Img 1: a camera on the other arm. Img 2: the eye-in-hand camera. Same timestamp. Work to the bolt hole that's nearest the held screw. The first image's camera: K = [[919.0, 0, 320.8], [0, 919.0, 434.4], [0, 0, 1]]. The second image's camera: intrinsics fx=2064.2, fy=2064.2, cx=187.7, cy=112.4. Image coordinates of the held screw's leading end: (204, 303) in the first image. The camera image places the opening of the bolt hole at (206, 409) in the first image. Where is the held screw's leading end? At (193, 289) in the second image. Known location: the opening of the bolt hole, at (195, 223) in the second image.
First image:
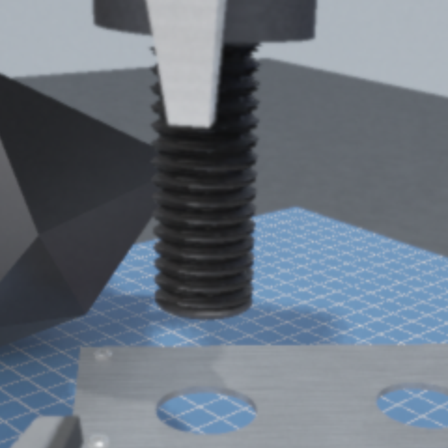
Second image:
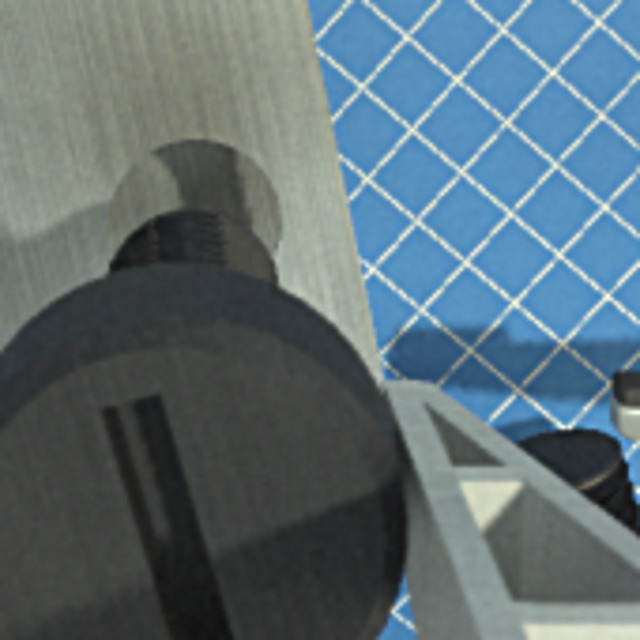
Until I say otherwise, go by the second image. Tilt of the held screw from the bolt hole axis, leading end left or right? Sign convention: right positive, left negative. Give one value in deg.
2
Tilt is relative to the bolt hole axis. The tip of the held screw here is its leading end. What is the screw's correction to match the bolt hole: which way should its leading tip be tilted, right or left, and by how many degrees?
Left, 2 degrees
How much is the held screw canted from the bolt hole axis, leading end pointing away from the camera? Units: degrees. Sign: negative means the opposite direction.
0
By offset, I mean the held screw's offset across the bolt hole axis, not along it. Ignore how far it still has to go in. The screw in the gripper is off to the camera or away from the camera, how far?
Away from the camera, 1 mm.
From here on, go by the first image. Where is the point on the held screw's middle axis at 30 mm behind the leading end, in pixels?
(205, 148)
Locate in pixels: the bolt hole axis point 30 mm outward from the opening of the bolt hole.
(207, 273)
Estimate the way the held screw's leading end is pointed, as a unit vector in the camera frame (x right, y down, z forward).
[-0.07, 0.88, 0.47]
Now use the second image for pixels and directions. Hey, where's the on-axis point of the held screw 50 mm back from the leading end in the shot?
(180, 468)
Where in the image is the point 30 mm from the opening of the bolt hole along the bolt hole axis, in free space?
(198, 301)
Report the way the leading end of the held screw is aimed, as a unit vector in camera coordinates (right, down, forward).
[0.02, -0.23, 0.97]
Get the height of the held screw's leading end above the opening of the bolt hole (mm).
24 mm
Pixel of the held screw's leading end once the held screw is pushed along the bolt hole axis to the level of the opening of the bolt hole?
(190, 229)
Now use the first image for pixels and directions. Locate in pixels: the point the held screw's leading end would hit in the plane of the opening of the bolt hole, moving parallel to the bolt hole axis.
(203, 407)
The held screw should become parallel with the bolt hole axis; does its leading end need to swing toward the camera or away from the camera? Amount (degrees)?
away, 2°
